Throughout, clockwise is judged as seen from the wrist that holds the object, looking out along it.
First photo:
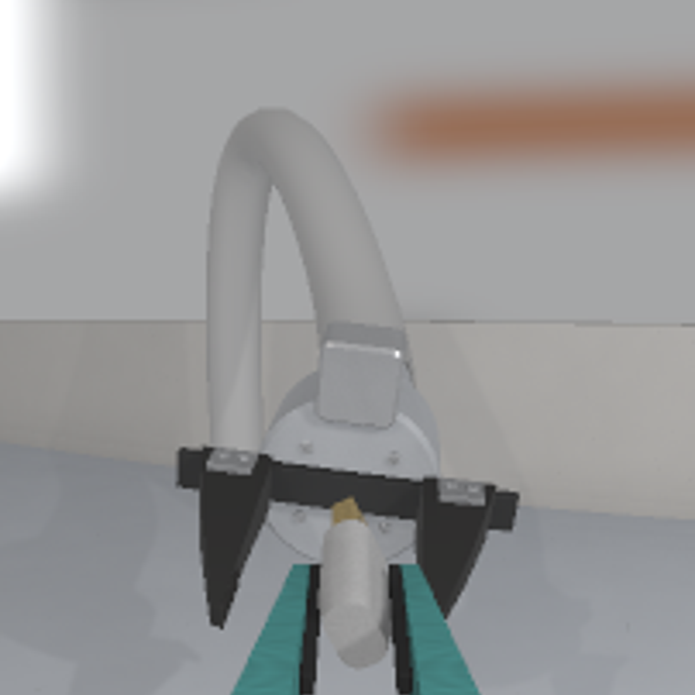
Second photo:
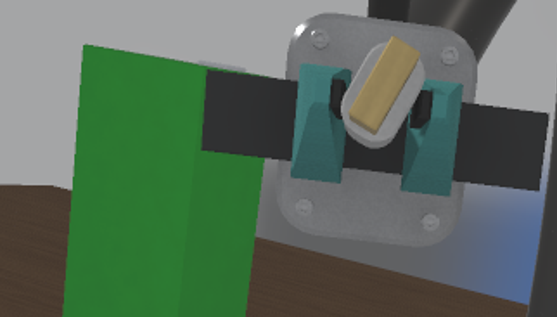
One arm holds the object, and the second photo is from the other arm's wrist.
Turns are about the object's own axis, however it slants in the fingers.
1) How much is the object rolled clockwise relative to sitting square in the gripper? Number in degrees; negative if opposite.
-25
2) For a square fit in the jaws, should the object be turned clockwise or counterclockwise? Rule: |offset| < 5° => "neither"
Clockwise
